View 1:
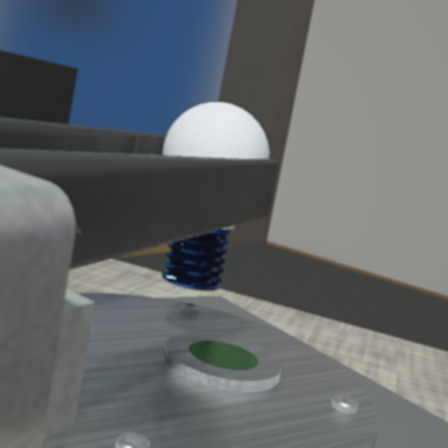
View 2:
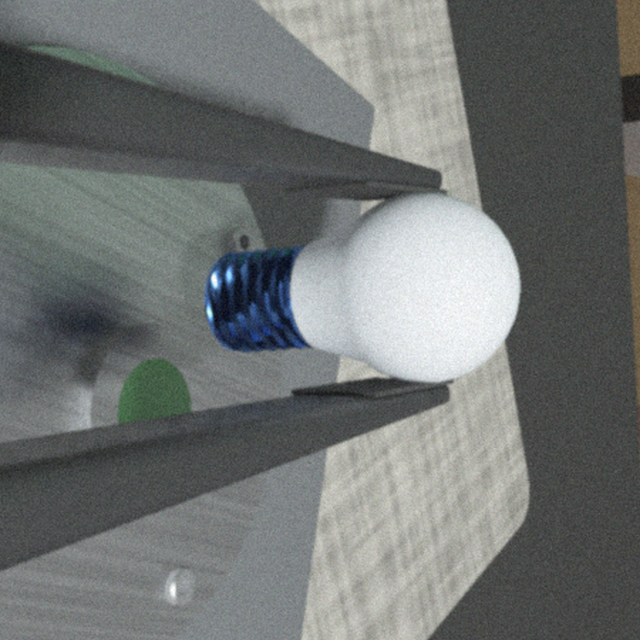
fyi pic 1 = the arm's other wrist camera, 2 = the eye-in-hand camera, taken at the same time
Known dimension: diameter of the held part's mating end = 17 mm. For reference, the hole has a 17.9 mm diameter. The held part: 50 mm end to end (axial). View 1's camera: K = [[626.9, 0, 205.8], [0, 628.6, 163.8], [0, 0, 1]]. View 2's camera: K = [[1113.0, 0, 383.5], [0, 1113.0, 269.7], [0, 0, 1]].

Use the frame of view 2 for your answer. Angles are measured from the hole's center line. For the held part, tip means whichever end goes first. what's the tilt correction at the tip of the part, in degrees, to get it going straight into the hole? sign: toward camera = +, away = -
-2.9°

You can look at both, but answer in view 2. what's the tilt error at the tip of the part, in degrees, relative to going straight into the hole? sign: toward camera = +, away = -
+2.9°

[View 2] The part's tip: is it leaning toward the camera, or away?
toward

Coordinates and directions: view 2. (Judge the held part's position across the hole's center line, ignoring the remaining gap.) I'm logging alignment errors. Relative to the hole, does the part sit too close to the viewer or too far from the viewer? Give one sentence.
It sits too far from the viewer.

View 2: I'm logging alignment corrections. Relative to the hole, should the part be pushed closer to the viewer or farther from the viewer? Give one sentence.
It should be pushed closer to the viewer.

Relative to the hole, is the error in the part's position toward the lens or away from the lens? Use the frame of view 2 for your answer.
Away from the lens

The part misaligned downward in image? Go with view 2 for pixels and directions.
No

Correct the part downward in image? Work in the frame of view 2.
Yes
